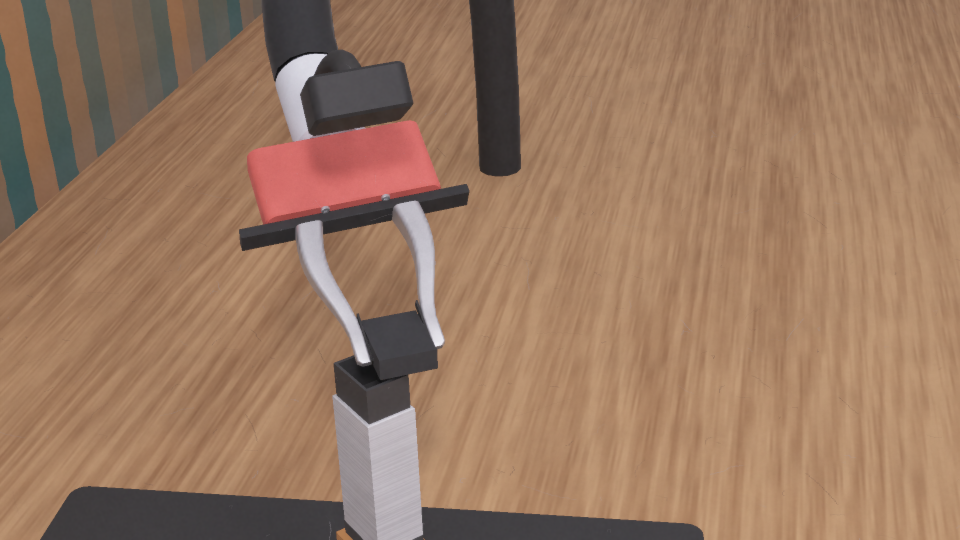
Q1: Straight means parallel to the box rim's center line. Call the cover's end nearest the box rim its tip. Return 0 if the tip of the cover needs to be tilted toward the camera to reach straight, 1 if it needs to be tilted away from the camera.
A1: 0
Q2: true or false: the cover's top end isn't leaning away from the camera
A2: true
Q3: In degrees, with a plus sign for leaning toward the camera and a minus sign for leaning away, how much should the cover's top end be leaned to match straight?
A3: -2°
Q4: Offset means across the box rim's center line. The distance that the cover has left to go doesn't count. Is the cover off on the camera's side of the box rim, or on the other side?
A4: the other side
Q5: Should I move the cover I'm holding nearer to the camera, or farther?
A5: I should move it nearer.
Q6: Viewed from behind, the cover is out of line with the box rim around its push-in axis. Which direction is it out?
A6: Clockwise
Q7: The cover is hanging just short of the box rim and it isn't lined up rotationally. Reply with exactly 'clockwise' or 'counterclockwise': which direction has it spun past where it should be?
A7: clockwise
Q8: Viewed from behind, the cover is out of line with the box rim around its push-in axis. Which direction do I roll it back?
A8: Counterclockwise
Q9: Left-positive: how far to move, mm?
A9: 15.2 mm
